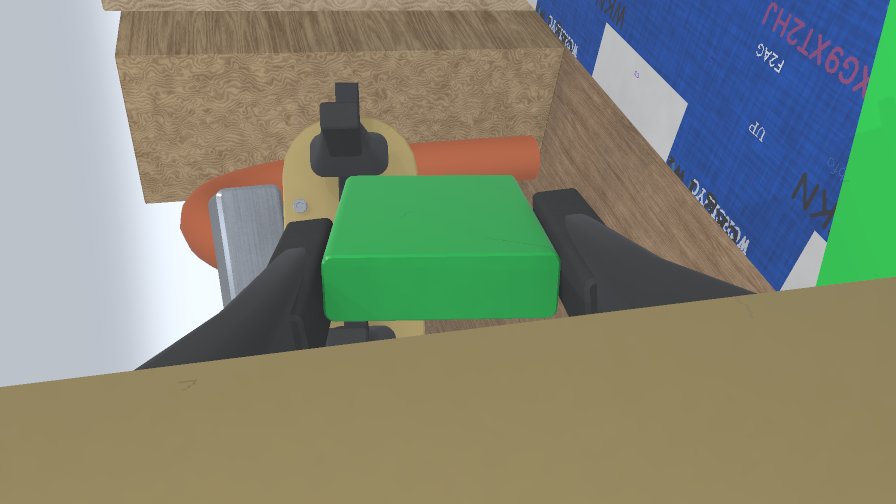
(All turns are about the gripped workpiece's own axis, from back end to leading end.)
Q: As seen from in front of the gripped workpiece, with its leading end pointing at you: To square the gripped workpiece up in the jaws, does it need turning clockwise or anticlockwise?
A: Clockwise
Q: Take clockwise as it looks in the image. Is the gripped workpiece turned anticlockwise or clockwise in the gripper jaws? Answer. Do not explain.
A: Clockwise
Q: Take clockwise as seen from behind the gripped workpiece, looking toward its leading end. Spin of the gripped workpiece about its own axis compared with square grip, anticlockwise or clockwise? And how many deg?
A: 7 degrees clockwise
